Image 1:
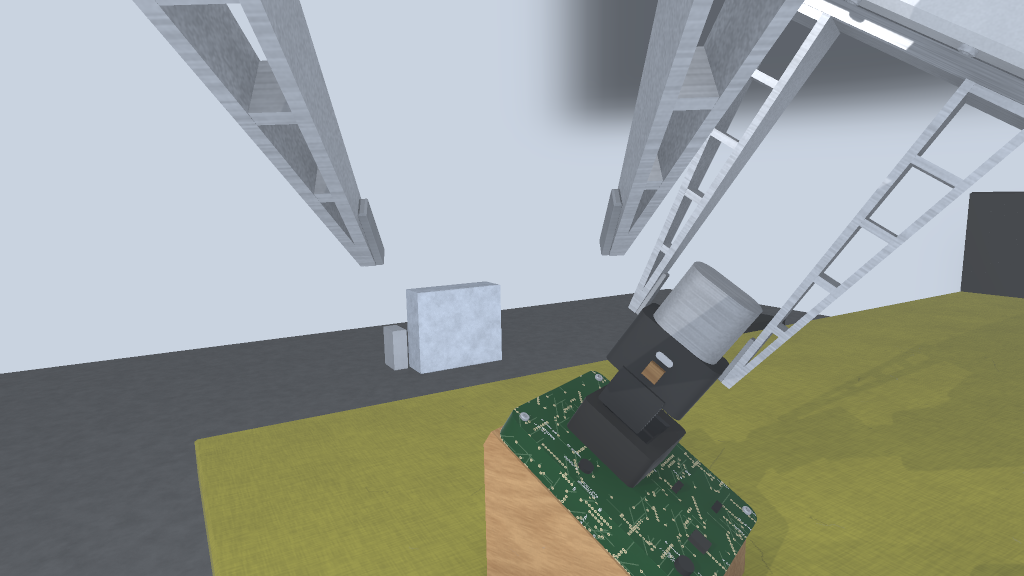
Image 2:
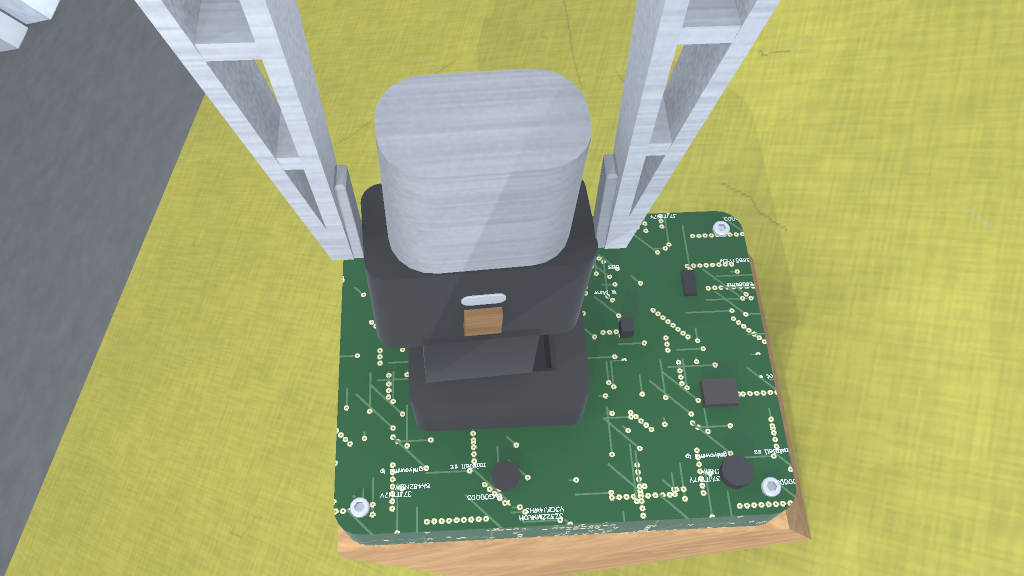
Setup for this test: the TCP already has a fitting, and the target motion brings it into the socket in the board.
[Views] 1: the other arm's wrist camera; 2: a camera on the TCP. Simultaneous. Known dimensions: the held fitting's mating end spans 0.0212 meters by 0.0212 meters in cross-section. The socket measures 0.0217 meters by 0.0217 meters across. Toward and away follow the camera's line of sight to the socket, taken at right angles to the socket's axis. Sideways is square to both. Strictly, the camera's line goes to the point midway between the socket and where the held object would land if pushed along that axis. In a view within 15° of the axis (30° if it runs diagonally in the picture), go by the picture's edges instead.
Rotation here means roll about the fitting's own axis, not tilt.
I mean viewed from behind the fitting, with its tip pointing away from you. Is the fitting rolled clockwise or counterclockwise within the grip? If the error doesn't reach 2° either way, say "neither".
Counterclockwise
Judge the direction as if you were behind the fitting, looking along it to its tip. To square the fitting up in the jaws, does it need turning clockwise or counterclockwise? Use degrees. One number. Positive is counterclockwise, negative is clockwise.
-4
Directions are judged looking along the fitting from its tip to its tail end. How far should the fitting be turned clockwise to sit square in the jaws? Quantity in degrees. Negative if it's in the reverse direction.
-4
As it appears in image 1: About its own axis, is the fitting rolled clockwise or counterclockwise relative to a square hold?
Counterclockwise
